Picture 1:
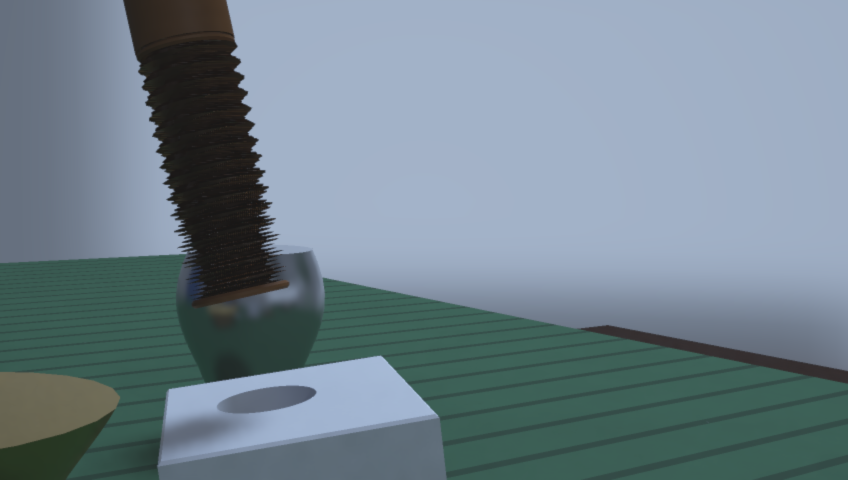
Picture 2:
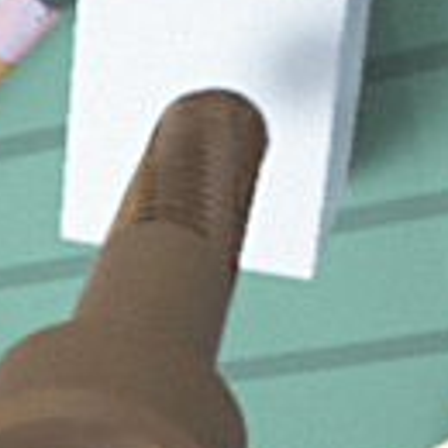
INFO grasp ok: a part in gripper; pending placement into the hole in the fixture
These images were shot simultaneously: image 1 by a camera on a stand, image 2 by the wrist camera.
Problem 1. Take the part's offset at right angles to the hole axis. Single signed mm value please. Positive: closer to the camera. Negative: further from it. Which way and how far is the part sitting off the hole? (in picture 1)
6.1

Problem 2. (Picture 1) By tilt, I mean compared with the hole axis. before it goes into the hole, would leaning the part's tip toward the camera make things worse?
yes

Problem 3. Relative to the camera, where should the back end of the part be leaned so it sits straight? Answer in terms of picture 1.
Toward the camera

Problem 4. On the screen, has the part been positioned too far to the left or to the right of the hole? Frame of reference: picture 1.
It has been positioned too far to the left.

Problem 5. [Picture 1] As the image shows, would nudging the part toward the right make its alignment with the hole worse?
No

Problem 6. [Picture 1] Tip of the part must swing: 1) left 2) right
1
